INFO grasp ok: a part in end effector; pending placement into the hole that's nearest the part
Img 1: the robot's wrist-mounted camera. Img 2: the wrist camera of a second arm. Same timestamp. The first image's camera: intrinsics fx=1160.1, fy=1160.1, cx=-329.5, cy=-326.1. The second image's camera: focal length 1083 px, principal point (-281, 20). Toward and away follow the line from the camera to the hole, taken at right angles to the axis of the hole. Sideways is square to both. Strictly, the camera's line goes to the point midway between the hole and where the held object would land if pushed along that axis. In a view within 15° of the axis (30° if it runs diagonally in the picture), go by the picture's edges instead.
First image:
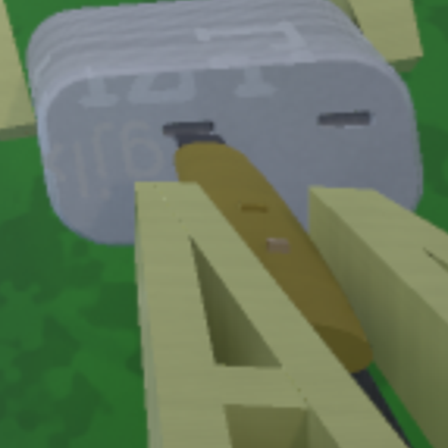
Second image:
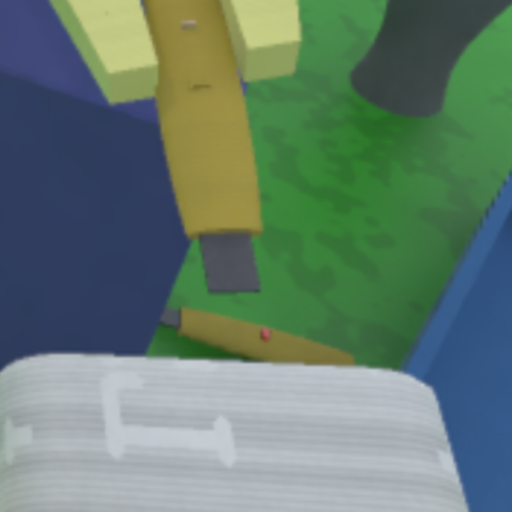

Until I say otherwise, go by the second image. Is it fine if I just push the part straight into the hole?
No. Tilt the part's tail end 6 degrees away from the viewer, pivoting on its leading end. Roll it 8 degrees anticlockwise, as seen from its tail end. Shift the part 1.0 mm to the left and 2.7 mm away from the viewer. Then slide it straight in.
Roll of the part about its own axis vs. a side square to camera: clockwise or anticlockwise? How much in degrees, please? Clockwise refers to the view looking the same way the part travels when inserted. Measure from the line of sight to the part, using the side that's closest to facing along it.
Anticlockwise, 7 degrees
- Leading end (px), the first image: (197, 137)
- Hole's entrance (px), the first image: (188, 129)
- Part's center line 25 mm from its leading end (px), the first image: (275, 273)
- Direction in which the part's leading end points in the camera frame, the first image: [0.22, 0.00, 0.98]
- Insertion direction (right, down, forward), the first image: [0.23, -0.10, 0.97]
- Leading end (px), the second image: (234, 292)
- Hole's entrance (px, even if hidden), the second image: (239, 387)
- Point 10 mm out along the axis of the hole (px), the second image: (219, 276)
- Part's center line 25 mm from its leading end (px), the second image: (188, 42)
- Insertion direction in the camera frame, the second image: [-0.11, 0.80, -0.60]
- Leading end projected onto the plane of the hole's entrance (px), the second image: (250, 376)
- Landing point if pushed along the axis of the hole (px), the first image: (181, 101)
